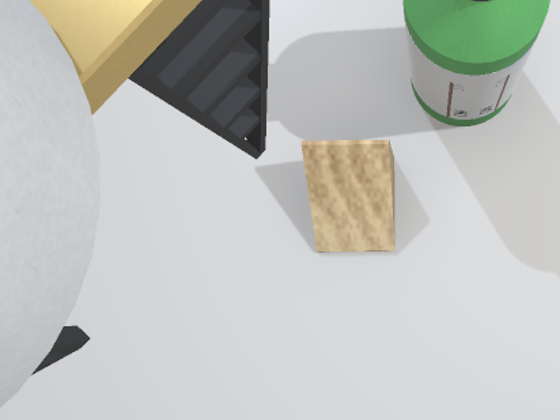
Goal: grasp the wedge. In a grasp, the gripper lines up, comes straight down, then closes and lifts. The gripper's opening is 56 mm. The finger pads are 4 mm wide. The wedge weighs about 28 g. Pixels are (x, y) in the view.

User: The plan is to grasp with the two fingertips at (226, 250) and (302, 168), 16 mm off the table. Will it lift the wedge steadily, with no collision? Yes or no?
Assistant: No
